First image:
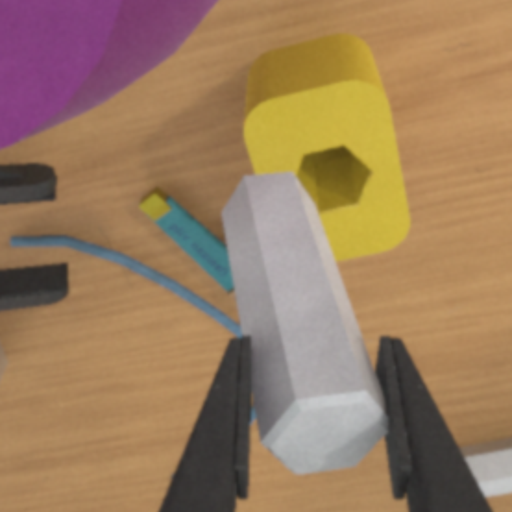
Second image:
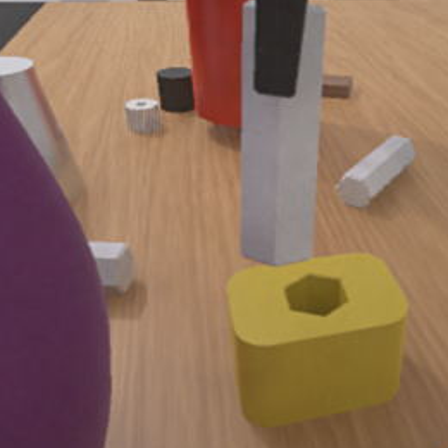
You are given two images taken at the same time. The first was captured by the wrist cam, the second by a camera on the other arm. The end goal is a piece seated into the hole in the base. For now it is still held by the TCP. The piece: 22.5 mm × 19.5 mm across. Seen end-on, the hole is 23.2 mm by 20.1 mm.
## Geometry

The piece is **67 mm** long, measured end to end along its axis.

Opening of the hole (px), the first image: (331, 180)
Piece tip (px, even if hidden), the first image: (267, 205)
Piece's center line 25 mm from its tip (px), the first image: (285, 272)
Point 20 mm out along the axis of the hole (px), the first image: (336, 220)
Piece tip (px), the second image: (277, 251)
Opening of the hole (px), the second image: (316, 293)
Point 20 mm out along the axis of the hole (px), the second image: (317, 244)
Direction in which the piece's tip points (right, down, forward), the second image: [-0.08, 0.94, 0.35]
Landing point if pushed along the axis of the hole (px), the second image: (279, 330)
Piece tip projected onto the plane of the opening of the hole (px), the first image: (268, 146)

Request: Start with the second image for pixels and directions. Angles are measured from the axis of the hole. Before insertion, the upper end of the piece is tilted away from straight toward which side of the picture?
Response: Right

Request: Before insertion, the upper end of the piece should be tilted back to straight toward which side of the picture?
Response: Left

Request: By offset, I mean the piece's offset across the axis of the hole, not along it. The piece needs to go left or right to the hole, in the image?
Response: Right

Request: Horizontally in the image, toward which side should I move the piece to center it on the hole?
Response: The right.

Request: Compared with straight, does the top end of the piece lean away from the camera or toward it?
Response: away

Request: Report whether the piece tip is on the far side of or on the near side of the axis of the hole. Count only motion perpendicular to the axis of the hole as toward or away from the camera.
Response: Near side

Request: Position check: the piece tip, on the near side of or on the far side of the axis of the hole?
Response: Near side

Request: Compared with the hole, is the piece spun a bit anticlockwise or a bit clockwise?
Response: clockwise

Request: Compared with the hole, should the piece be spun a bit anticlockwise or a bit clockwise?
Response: anticlockwise

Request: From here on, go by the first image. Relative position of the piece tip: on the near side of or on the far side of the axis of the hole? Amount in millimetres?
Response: 12.5 mm to the near side

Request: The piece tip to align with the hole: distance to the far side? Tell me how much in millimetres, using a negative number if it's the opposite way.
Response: +12.5
